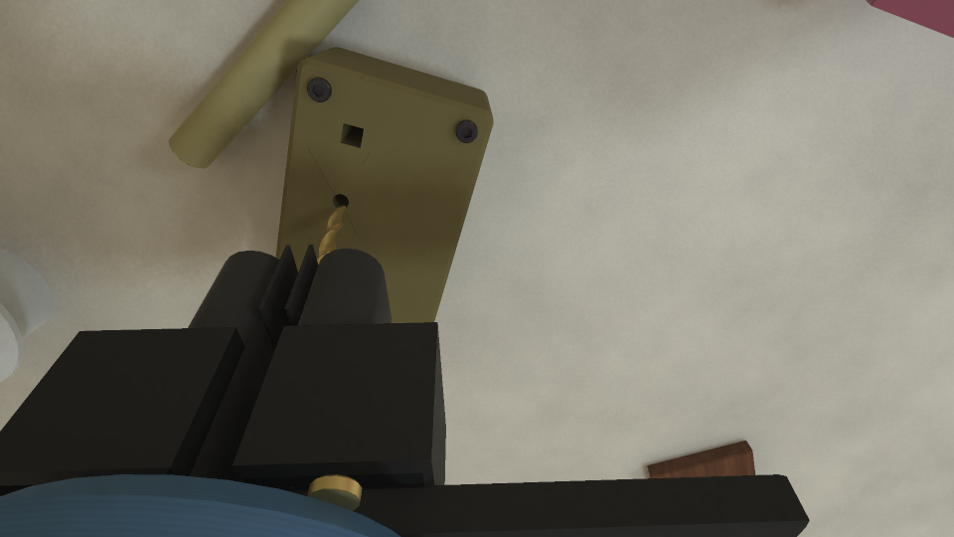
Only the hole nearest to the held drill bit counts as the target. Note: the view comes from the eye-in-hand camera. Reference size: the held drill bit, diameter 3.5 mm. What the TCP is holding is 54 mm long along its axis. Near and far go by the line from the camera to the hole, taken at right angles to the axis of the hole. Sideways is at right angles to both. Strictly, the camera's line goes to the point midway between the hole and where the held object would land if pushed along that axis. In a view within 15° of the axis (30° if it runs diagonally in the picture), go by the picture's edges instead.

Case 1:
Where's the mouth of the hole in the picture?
(340, 201)

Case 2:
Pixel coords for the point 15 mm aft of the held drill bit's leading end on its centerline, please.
(327, 248)

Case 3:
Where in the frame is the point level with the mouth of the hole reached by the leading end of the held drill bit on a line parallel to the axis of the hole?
(341, 206)

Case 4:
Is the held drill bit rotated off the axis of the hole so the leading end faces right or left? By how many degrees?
Left, 6.2°

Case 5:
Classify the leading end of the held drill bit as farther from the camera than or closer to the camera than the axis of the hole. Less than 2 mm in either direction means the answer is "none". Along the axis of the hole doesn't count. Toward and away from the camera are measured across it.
none

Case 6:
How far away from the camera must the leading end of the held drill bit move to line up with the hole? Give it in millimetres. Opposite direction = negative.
-1

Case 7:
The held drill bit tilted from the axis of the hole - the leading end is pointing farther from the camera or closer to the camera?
Closer

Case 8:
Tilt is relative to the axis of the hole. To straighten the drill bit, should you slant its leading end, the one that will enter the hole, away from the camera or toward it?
away

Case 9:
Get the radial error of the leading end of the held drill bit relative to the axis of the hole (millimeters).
1 mm
